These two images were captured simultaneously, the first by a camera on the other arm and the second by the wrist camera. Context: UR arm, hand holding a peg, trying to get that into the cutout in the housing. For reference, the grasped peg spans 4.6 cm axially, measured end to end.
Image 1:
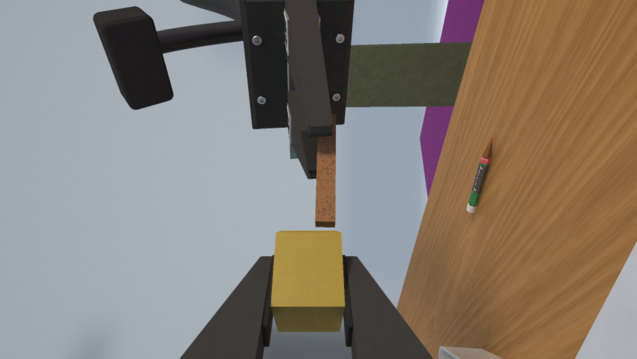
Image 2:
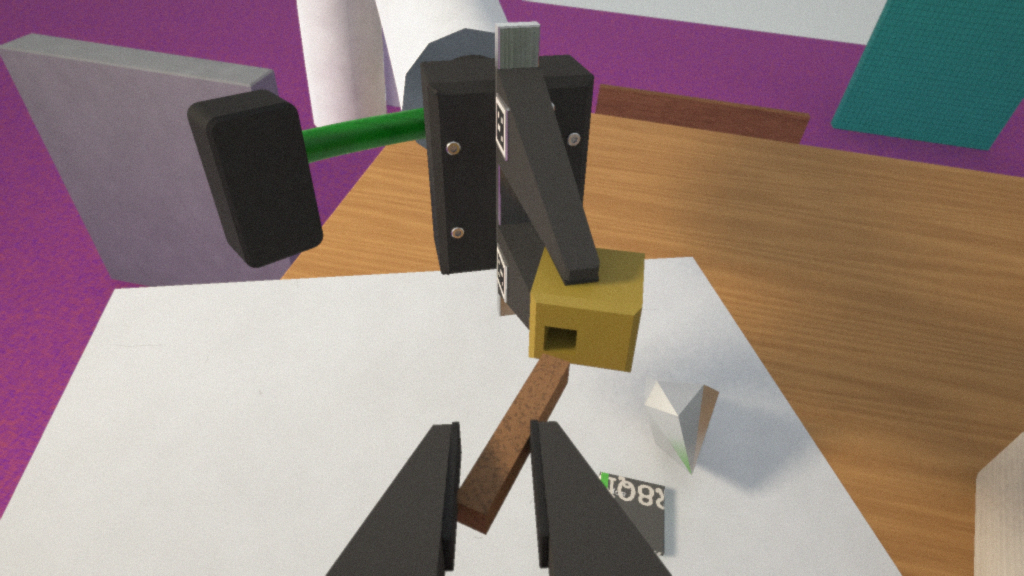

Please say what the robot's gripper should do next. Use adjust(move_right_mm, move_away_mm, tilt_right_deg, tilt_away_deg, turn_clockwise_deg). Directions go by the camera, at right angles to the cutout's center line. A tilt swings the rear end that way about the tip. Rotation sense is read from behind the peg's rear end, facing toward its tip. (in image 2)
adjust(-0.4, -3.9, 13, -3, -1)
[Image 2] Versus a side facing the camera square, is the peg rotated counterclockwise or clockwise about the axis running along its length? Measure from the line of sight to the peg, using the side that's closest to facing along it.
counterclockwise
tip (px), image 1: [325, 224]
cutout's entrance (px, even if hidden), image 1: [314, 239]
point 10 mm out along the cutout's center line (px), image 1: [314, 215]
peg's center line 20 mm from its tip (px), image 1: [326, 174]
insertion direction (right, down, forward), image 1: [0.00, 0.80, -0.60]
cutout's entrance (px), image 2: [559, 340]
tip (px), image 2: [555, 368]
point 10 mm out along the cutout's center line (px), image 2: [554, 366]
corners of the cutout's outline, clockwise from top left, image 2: [544, 325], [577, 330], [574, 355], [543, 350]
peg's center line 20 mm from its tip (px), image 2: [523, 424]
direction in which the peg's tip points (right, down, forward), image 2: [0.43, -0.55, 0.72]
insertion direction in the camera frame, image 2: [0.21, -0.57, 0.79]
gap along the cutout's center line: 6.1 mm
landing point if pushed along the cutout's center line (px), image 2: [558, 352]
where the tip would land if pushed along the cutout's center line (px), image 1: [325, 239]
